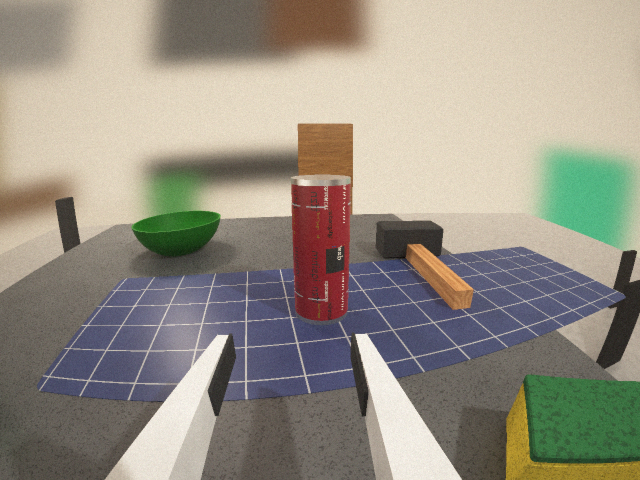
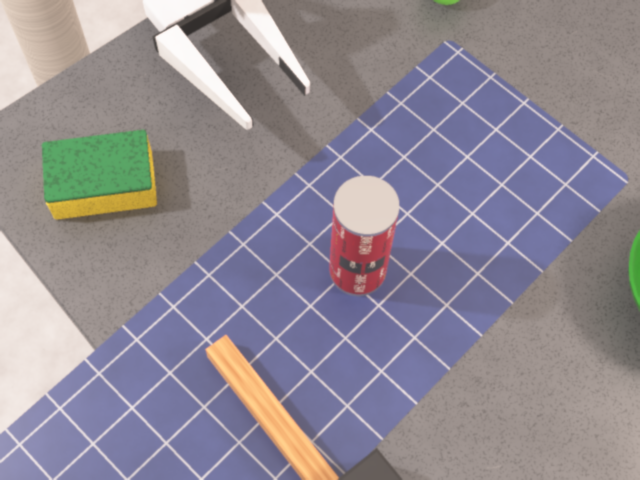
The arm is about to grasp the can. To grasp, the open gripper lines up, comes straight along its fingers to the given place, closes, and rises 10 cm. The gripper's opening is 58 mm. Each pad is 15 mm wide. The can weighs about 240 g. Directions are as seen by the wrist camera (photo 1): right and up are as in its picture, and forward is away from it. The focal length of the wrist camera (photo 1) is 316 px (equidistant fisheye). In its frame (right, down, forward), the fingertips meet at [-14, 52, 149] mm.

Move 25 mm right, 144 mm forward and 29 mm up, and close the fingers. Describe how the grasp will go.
A finger hits the can on the way in.
